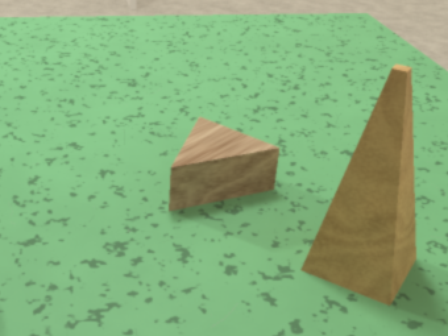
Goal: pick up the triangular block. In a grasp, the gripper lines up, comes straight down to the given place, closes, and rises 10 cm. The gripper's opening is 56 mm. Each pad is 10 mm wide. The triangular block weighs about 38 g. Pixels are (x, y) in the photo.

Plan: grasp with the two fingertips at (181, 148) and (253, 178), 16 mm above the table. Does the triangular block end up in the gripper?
Yes
